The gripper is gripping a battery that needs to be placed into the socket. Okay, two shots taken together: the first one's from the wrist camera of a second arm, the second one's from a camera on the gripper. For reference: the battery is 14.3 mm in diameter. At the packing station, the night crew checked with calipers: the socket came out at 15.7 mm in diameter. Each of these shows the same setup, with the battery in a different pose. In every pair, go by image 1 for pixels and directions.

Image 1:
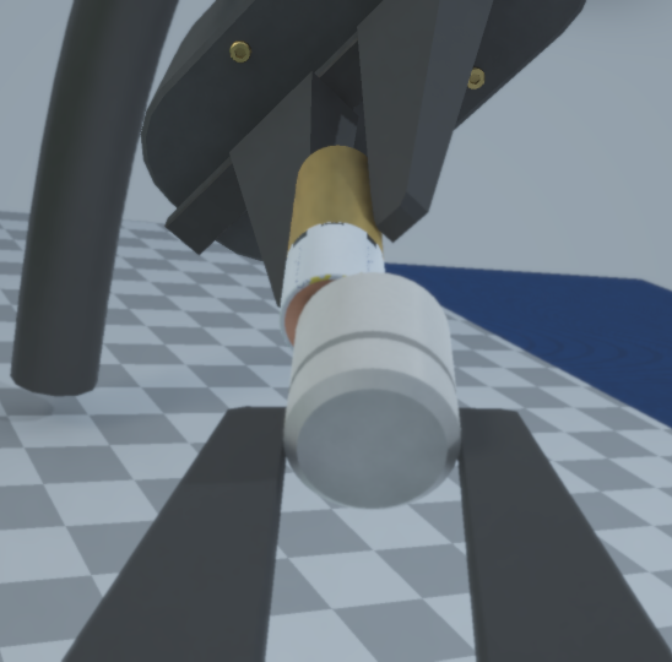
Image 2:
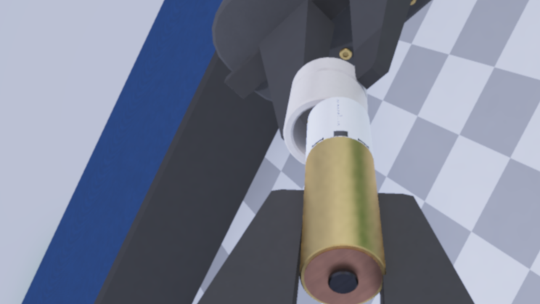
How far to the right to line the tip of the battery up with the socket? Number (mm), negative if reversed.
+5.3
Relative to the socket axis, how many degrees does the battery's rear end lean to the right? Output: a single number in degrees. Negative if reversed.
-0.9
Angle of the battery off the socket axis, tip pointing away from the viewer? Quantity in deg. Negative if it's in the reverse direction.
-2.3
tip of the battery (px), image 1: (333, 323)
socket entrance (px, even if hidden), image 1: (372, 338)
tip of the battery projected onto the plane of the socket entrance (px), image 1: (332, 331)

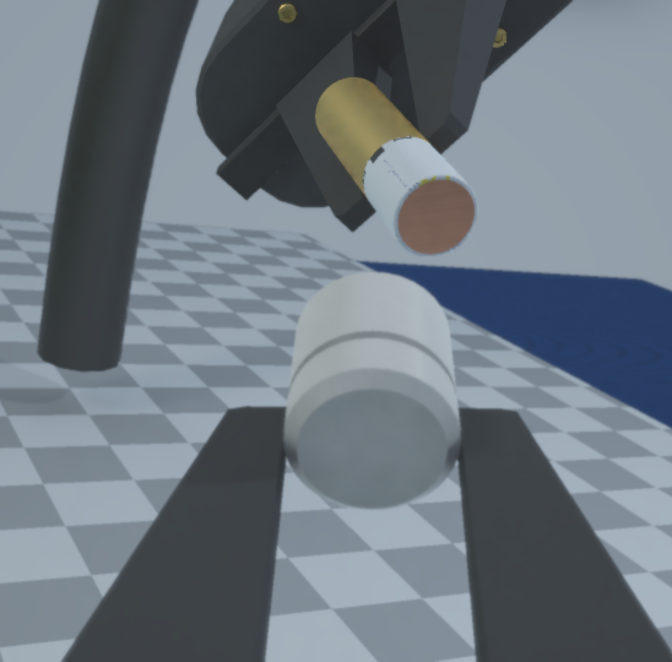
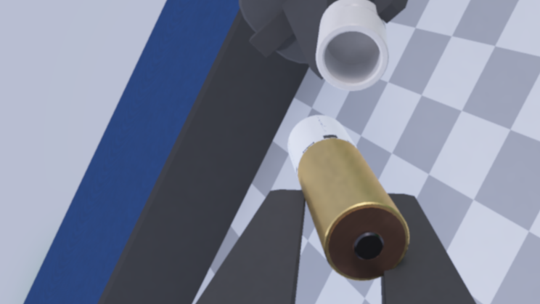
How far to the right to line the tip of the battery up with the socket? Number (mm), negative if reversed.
-10.0
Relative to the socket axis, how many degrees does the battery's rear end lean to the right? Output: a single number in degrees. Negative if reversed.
-17.2
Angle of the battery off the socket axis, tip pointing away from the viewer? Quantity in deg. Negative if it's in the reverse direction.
+1.3
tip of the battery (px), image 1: (436, 217)
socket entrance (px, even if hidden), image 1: (372, 338)
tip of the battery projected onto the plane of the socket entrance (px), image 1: (449, 333)

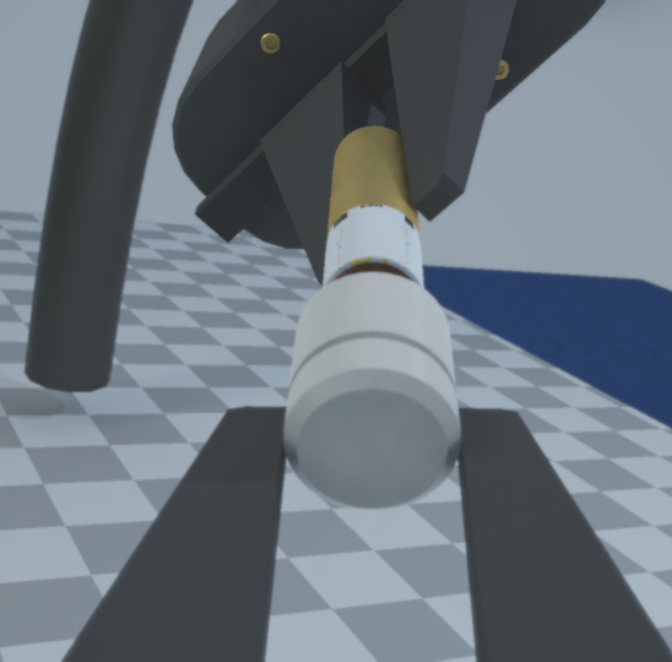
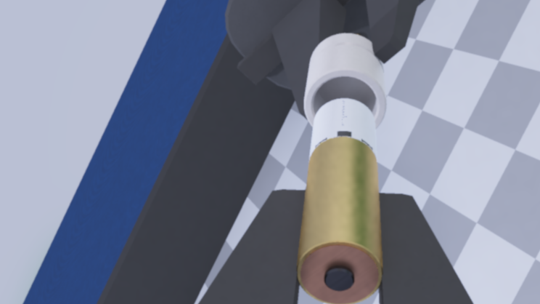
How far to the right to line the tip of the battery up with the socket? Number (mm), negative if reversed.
0.0
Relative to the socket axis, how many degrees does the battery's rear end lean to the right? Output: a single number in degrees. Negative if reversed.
0.0
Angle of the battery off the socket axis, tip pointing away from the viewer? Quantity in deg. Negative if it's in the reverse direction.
0.0
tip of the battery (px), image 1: (373, 303)
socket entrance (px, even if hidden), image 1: (372, 338)
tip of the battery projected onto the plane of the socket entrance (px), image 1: (372, 338)
